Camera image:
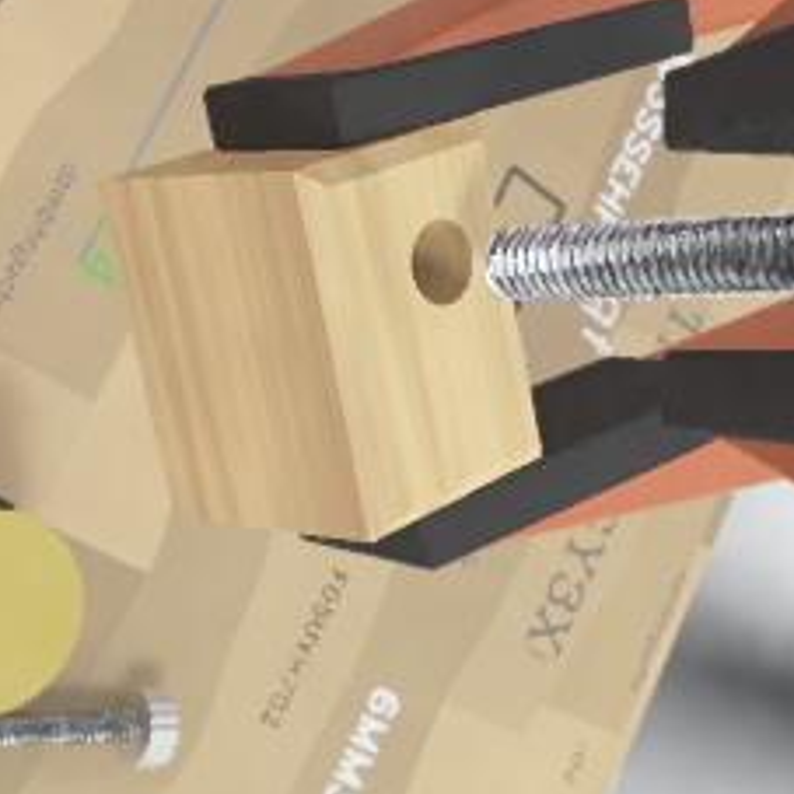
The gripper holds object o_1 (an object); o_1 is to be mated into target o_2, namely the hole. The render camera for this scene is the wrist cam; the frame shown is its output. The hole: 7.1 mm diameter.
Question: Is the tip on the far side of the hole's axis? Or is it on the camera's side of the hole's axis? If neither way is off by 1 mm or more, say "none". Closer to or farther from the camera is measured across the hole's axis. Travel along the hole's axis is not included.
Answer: Far side

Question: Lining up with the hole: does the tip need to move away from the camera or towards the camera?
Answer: Towards
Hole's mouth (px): (442, 262)
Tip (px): (505, 264)
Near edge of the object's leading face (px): (480, 264)
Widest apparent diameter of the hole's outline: 87 px
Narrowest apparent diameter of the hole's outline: 61 px
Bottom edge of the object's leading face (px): (506, 300)
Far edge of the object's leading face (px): (530, 263)
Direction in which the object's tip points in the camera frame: [-0.75, 0.00, 0.66]
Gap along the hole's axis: 5 mm
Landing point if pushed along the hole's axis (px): (458, 264)
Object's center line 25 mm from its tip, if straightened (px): (761, 262)
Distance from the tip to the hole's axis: 2 mm
